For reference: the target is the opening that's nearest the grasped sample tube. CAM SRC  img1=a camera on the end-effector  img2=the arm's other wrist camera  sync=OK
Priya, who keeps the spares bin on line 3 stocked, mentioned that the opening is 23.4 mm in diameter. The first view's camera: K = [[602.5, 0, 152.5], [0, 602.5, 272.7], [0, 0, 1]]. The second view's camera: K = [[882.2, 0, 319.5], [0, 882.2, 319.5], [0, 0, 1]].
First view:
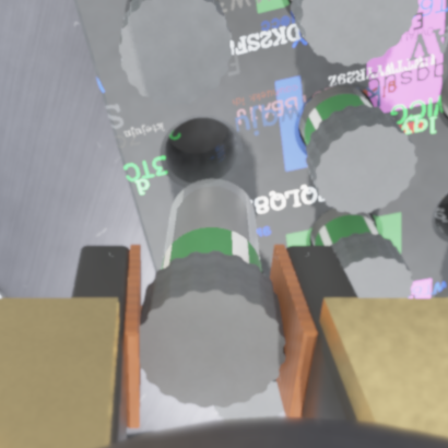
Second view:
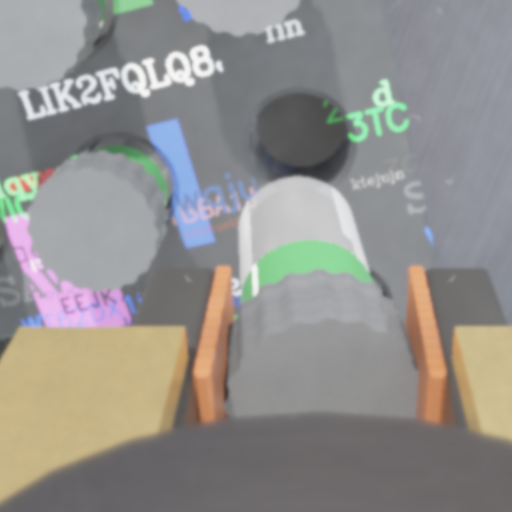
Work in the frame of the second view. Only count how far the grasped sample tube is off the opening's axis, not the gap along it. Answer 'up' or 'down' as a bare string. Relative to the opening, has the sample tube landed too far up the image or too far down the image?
down
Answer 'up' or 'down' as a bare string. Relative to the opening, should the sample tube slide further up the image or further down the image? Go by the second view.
up
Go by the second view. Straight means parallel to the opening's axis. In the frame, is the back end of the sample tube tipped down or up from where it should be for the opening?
down
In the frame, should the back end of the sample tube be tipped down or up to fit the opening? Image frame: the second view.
up
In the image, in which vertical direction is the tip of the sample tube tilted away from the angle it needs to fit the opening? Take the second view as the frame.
Up
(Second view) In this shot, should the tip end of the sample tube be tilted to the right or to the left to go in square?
It should be tilted to the right.
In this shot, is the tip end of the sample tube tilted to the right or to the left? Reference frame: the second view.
It's tilted to the left.
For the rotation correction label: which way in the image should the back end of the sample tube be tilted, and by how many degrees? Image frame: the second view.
Left, 5.3°
